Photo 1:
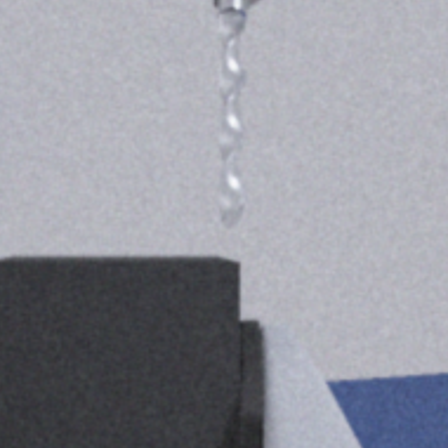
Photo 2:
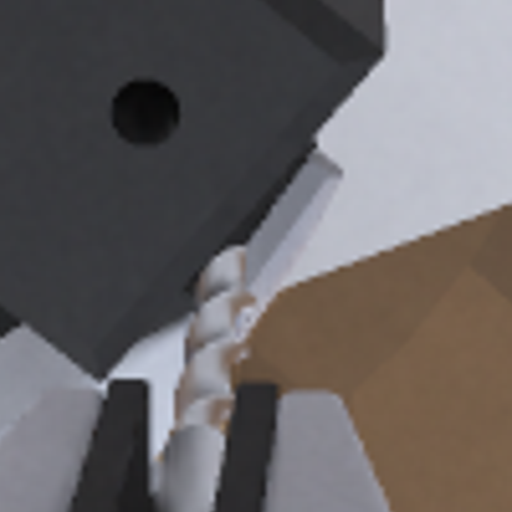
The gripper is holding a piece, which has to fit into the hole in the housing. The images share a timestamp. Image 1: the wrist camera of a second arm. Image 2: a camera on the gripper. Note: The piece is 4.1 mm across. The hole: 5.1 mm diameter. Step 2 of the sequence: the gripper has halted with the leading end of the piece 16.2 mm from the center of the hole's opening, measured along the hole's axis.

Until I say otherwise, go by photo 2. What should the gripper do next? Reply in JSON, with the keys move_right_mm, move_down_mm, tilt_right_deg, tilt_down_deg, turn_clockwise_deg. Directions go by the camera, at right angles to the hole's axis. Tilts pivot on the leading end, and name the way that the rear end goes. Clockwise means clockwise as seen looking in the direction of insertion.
{"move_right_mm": -6.8, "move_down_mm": -7.4, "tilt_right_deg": 0, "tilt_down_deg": 0, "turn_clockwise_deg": 0}
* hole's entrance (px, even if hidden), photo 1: (148, 334)
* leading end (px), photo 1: (232, 219)
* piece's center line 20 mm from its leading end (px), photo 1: (232, 101)
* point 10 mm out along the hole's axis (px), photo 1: (152, 265)
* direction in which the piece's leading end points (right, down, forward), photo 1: [0.00, 0.76, -0.65]
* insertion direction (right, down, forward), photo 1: [0.00, 0.76, -0.65]
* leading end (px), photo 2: (229, 272)
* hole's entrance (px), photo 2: (145, 113)
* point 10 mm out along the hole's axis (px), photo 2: (134, 146)
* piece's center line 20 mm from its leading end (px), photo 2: (214, 365)
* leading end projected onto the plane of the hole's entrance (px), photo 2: (239, 210)
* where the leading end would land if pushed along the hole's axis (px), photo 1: (231, 329)
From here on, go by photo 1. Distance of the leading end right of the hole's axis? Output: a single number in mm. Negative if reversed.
9.9
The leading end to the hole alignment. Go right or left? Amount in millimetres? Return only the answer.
9.9 mm left
